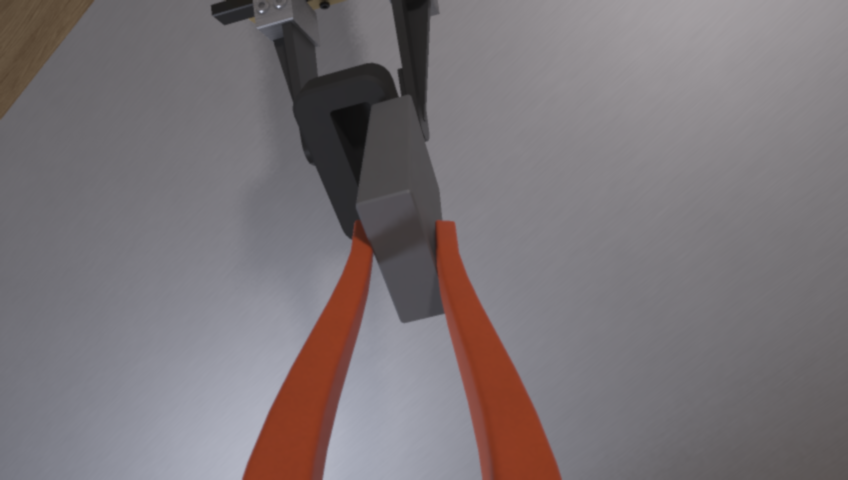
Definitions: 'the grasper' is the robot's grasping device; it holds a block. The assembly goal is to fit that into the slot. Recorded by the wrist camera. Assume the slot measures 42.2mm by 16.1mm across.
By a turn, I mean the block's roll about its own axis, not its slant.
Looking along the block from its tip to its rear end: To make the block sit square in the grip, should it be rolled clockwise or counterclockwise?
Counterclockwise
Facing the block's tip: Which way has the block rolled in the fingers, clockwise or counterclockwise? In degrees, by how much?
Clockwise, 17.3 degrees
